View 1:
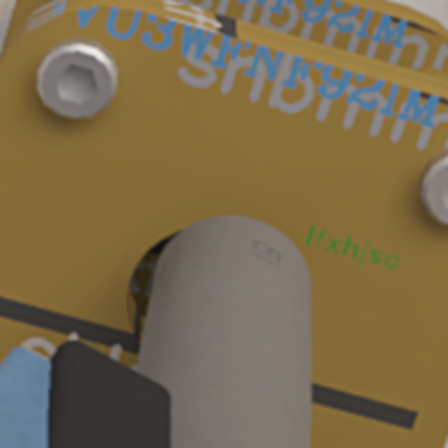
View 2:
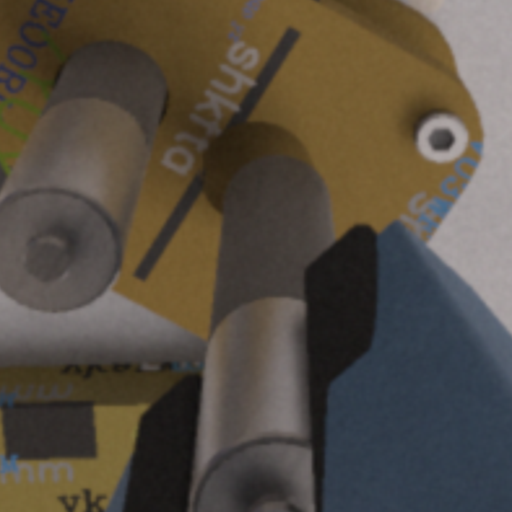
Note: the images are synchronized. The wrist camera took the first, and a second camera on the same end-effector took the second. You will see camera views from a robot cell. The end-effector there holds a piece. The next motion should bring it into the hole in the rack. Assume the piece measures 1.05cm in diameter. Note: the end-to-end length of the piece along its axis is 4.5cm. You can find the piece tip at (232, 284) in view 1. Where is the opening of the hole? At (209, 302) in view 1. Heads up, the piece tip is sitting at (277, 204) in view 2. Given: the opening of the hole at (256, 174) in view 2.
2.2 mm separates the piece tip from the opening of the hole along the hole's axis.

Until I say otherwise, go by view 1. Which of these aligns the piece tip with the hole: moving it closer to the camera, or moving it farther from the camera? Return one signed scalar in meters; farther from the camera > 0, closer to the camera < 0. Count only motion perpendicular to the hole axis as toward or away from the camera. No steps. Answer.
0.0025
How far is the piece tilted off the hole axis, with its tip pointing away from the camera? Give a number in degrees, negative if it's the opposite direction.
-1
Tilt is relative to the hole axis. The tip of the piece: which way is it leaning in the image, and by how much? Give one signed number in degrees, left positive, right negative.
-5°
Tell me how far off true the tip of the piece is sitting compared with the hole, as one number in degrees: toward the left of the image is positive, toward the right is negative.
-5°
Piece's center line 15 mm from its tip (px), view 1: (219, 417)
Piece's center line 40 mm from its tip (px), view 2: (278, 472)
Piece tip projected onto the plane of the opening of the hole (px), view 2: (277, 193)
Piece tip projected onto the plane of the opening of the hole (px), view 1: (231, 268)
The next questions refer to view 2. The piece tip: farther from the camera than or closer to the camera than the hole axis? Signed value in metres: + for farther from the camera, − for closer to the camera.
0.0020
